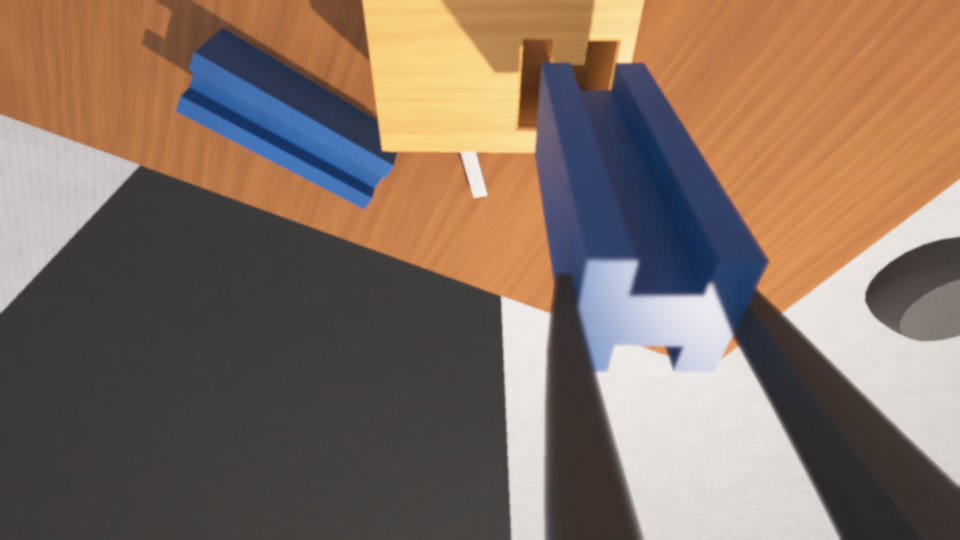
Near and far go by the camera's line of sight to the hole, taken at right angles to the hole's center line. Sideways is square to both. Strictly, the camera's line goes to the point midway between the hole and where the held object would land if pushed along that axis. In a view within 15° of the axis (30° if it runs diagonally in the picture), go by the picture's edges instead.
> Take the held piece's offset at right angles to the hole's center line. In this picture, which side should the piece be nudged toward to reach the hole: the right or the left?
It should be nudged toward the left.
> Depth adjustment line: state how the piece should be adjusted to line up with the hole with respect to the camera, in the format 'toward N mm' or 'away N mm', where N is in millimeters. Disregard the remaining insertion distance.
away 2 mm
